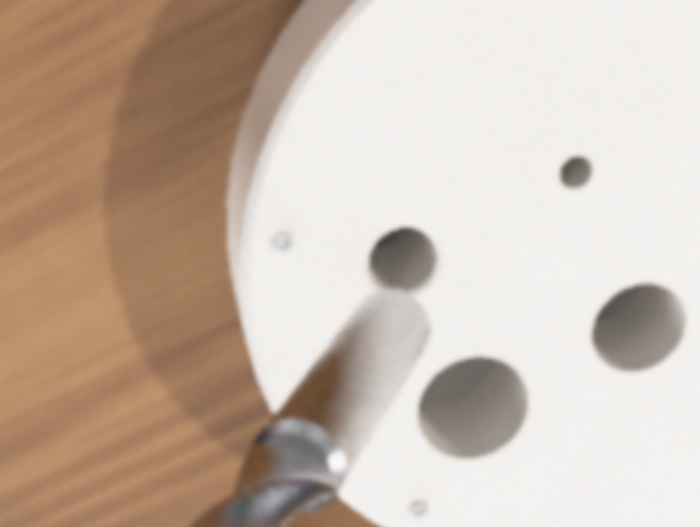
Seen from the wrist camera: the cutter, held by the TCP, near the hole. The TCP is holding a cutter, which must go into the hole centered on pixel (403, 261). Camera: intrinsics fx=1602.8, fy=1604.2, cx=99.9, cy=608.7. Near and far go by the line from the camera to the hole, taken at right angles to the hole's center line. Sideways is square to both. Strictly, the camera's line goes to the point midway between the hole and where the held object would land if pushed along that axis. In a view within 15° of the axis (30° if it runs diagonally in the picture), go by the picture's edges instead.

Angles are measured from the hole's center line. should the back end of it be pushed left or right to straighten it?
right
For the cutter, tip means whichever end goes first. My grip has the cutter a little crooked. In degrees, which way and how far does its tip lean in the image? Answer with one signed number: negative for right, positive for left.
-19°
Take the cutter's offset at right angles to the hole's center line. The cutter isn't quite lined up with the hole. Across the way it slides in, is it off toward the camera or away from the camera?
toward
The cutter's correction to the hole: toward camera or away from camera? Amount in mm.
Away from camera, 19.0 mm.
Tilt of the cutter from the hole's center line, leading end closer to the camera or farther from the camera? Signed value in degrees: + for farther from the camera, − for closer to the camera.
12
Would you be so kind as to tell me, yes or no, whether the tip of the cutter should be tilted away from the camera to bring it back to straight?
No
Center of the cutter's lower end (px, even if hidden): (392, 326)
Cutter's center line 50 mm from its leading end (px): (301, 459)
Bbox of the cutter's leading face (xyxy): [359, 294, 424, 357]
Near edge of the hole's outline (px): (388, 231)
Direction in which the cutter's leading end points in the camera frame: [0.37, -0.47, 0.80]
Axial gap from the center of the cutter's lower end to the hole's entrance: 70.3 mm
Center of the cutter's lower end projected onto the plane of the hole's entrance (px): (330, 191)
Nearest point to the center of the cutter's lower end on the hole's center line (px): (481, 409)
